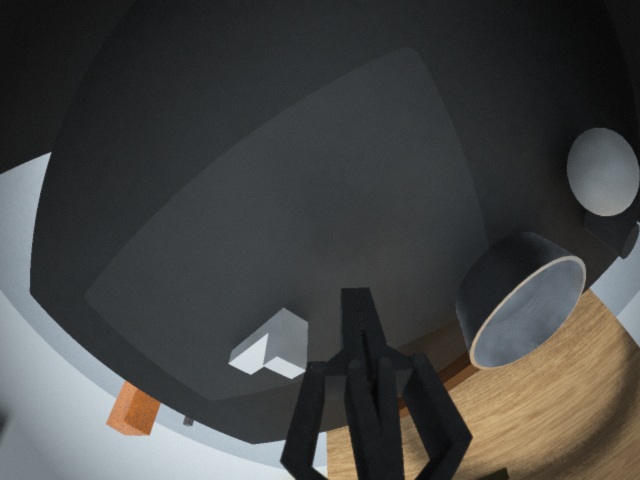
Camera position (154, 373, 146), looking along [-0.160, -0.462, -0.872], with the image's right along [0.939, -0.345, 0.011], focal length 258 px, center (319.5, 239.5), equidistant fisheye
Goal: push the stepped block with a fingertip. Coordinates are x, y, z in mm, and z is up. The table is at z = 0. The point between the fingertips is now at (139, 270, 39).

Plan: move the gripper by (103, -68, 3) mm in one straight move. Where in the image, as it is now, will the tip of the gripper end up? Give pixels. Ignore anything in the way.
(502, 321)

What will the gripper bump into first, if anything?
The pan
